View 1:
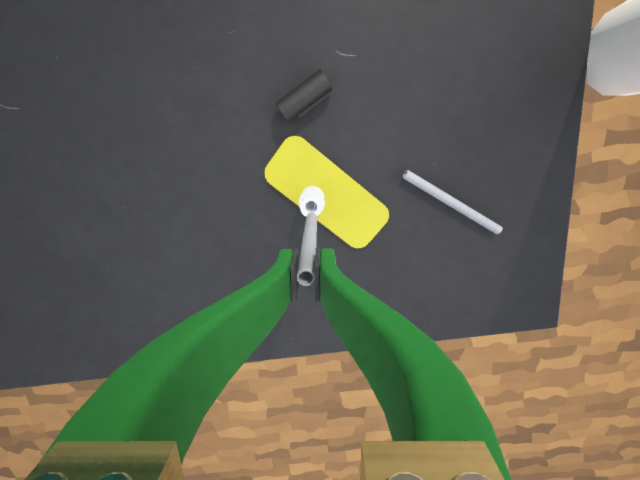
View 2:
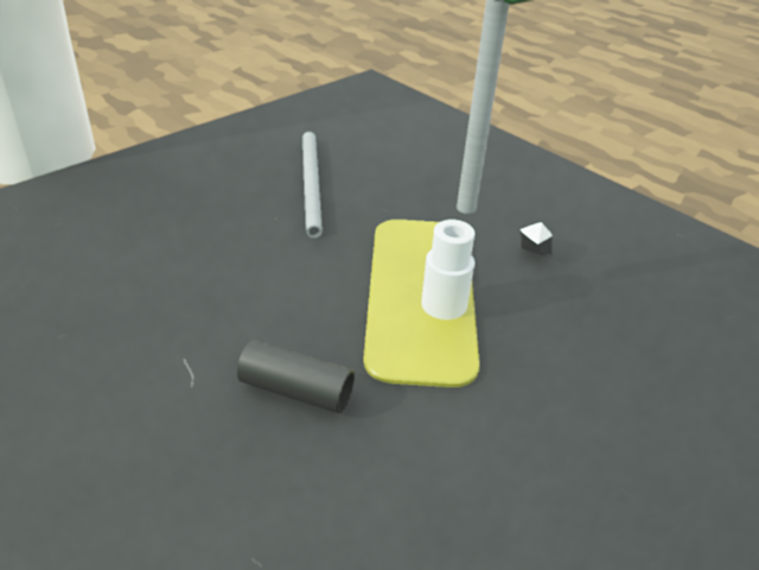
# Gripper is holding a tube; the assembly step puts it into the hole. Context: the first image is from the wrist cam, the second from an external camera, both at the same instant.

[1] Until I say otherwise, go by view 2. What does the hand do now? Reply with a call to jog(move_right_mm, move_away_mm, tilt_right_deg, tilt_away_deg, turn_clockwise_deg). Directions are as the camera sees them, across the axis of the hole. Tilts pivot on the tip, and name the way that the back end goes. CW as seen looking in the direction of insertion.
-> jog(-3.6, -4.7, 0, -1, 0)
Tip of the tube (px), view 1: (311, 217)
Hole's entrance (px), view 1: (311, 207)
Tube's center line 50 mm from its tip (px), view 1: (309, 238)
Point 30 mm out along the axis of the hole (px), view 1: (309, 216)
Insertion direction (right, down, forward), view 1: [0.01, -0.31, 0.95]
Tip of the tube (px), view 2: (466, 208)
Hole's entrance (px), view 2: (454, 230)
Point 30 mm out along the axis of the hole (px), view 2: (463, 168)
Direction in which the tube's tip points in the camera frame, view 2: [-0.05, 0.78, 0.63]
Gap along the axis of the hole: 9.0 mm
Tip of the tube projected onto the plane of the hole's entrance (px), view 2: (463, 225)
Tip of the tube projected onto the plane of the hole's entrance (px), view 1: (312, 214)
